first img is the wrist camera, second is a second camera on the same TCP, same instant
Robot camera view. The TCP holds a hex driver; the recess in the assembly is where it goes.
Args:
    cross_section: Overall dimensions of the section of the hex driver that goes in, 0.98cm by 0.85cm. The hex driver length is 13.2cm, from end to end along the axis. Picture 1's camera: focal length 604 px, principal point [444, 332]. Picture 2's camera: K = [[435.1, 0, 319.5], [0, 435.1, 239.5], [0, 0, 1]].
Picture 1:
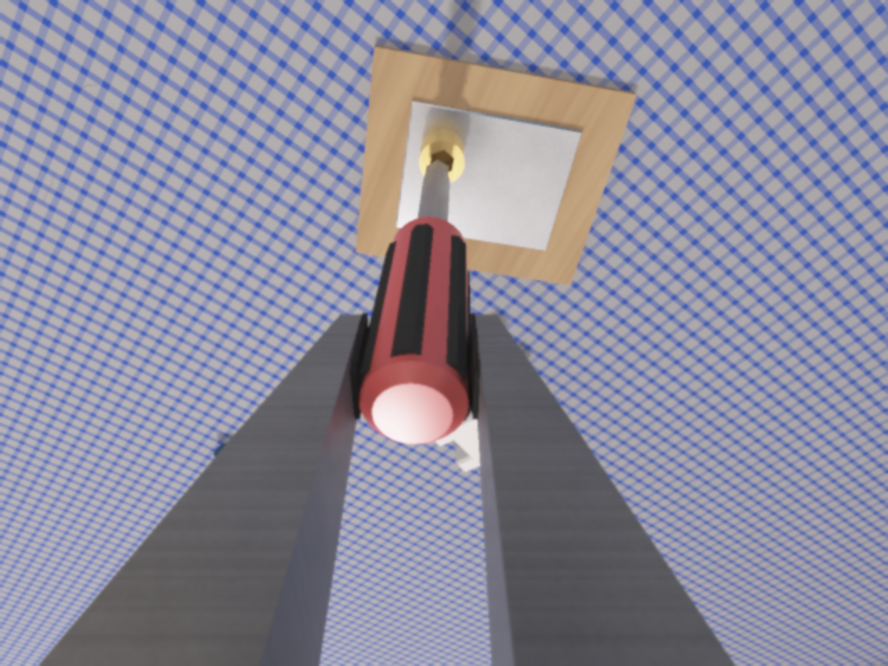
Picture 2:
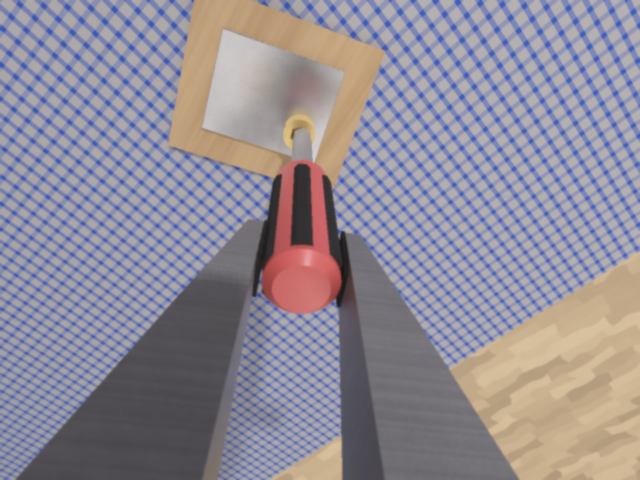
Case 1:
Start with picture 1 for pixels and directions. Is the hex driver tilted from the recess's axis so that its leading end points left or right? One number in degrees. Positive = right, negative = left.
1
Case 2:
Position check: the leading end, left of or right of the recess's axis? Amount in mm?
left, 1.4 mm
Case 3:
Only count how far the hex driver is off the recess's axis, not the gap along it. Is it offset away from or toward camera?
Away
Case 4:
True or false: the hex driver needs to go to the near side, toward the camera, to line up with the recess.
True
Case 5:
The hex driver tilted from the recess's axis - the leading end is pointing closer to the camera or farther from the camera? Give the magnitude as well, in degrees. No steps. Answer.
farther, 2°
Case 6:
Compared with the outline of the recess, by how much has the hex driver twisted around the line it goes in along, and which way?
Anticlockwise, 10°.
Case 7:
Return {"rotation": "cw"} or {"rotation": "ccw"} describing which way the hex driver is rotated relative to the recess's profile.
{"rotation": "ccw"}
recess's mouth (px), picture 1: [441, 162]
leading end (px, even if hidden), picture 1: [437, 172]
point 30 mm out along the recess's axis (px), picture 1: [440, 196]
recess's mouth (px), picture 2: [299, 135]
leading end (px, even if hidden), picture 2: [302, 136]
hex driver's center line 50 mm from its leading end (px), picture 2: [302, 172]
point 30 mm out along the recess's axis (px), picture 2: [298, 152]
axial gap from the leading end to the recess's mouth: 5.7 mm
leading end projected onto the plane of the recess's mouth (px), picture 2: [302, 133]
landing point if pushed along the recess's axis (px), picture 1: [437, 166]
